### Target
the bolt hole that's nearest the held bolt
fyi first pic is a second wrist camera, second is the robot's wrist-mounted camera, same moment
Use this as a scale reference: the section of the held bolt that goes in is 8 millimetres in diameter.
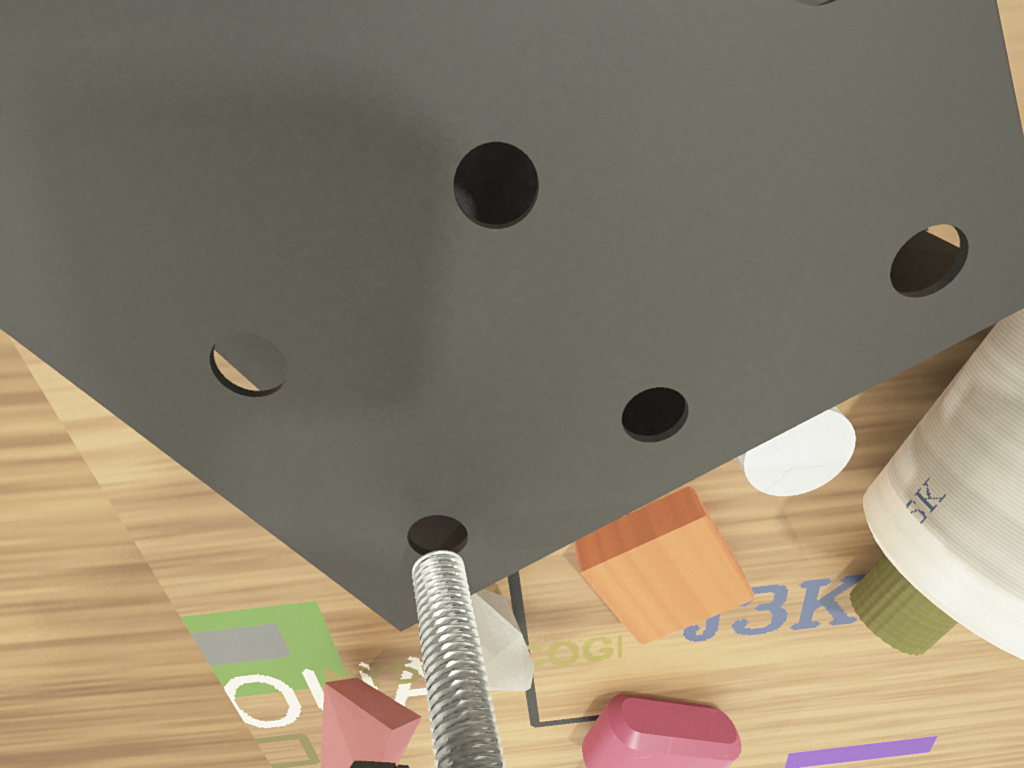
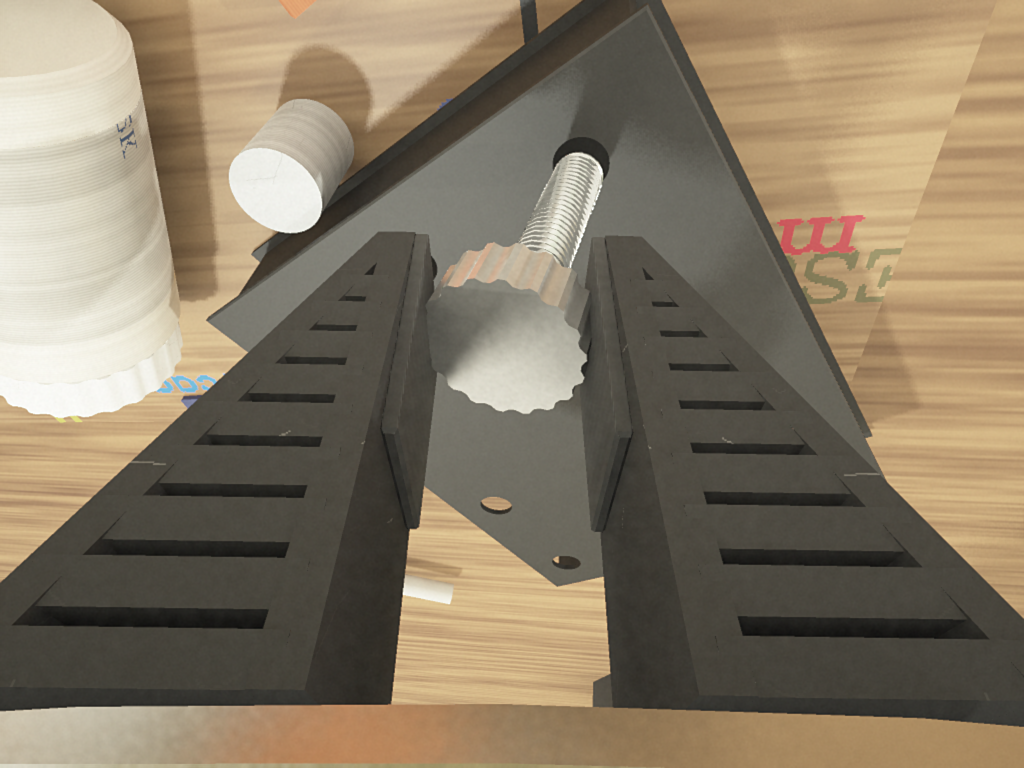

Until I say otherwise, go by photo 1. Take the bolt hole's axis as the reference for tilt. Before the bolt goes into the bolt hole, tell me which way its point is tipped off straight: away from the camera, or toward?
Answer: Toward
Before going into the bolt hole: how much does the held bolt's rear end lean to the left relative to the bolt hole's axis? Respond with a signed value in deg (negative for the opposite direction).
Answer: -10
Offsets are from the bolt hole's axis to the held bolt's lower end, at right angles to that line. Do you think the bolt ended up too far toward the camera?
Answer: No
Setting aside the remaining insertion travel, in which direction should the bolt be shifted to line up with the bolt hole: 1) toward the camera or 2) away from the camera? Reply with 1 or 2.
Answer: 1
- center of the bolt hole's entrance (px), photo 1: (437, 537)
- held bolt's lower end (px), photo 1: (437, 566)
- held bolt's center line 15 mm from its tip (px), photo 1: (452, 657)
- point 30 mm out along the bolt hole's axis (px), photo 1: (427, 729)
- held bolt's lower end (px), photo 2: (579, 175)
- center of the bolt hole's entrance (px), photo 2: (580, 164)
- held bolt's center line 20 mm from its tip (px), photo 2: (550, 239)
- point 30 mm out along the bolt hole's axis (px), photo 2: (574, 272)
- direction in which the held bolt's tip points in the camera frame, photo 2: [0.27, -0.67, 0.69]
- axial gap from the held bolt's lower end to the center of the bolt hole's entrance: 5.2 mm
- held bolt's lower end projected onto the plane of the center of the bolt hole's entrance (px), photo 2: (580, 160)
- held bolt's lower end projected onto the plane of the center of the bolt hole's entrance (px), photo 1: (439, 540)
